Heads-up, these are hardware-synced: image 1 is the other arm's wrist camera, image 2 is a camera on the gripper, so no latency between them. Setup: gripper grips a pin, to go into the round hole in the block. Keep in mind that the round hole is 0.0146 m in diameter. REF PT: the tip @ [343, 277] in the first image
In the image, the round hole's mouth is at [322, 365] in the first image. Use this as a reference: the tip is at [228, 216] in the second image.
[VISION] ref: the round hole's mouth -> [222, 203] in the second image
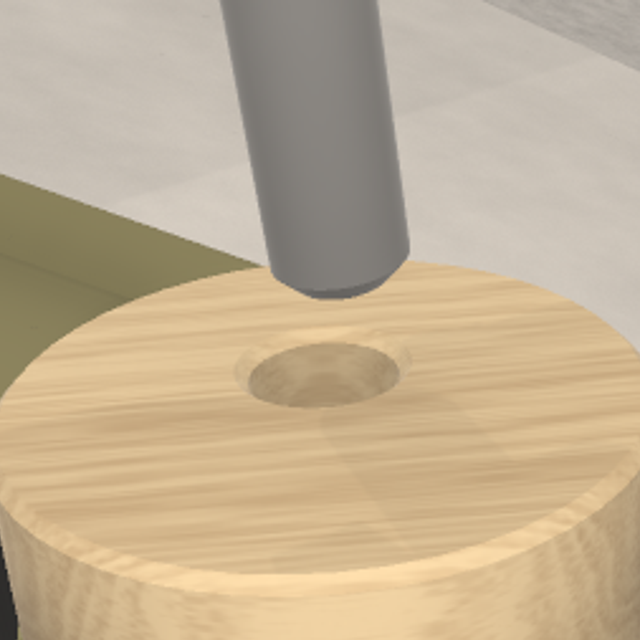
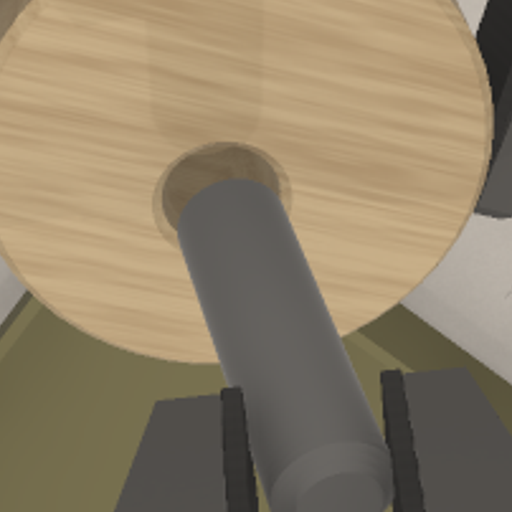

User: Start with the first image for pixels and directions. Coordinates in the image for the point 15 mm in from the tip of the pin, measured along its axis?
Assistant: [317, 115]
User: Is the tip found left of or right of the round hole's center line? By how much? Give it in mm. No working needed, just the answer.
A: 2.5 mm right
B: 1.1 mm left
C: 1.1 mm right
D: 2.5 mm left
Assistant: A
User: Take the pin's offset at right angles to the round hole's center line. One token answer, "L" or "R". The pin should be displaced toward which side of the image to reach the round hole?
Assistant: L
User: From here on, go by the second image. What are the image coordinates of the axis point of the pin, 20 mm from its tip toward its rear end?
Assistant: [268, 321]
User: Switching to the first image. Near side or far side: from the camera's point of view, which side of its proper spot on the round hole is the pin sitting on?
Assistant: Near side
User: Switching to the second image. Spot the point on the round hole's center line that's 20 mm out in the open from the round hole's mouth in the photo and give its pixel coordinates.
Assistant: [244, 302]
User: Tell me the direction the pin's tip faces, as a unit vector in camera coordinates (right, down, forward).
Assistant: [-0.27, -0.67, 0.69]
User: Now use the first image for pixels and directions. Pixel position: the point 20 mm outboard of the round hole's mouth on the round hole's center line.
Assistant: [306, 162]
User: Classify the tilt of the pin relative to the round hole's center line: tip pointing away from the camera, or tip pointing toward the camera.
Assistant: Away
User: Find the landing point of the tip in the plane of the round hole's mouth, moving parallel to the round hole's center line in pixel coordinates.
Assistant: [351, 388]
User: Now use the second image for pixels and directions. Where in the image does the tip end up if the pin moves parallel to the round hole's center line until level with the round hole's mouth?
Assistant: [216, 163]
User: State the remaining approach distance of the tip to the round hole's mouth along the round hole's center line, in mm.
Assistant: 11.1 mm
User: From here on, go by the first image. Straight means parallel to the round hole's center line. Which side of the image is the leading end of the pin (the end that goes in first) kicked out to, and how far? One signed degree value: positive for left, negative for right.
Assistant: -4.7°
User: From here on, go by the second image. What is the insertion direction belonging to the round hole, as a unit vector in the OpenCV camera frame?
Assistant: [-0.18, -0.69, 0.70]
